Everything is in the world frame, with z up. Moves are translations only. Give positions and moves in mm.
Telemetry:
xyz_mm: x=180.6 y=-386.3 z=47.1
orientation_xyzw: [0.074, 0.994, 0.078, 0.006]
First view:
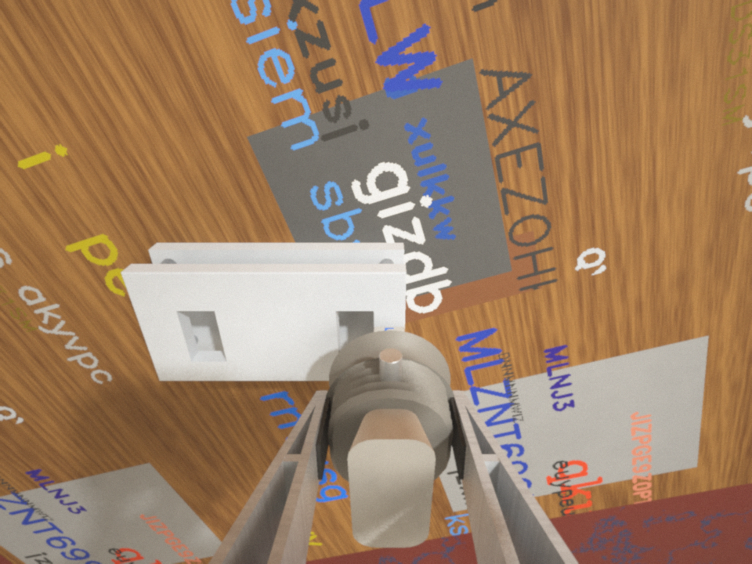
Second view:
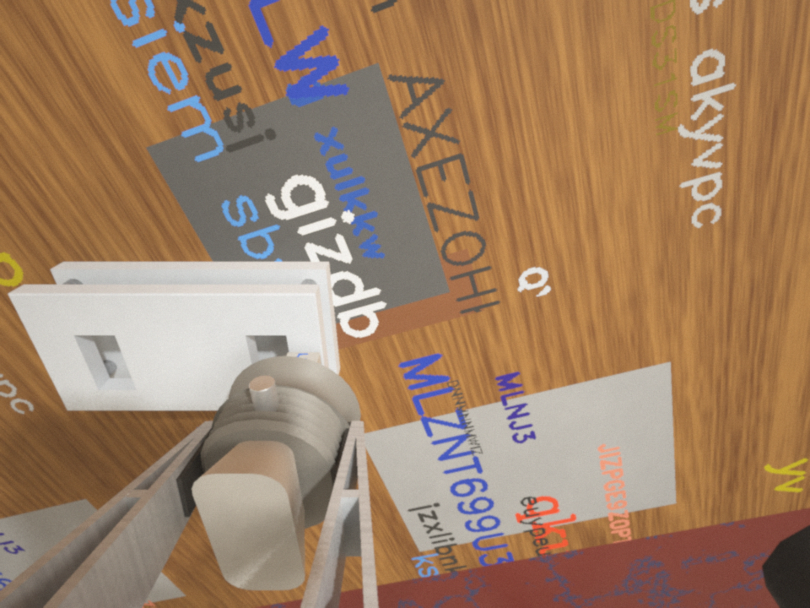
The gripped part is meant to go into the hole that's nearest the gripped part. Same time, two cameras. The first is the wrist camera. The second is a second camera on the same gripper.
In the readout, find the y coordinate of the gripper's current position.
-386.3
